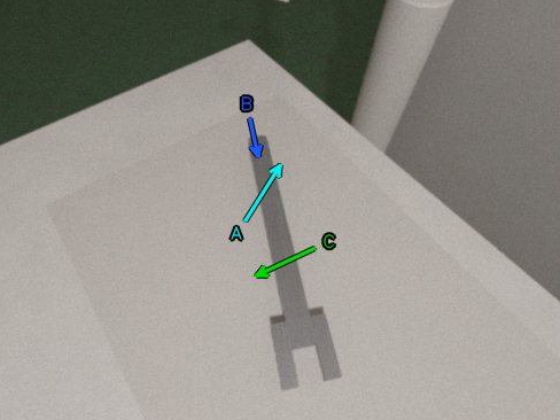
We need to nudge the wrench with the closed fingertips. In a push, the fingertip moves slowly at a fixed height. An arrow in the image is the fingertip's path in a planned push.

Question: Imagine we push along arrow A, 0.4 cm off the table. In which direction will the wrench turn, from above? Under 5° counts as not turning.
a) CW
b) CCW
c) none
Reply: a
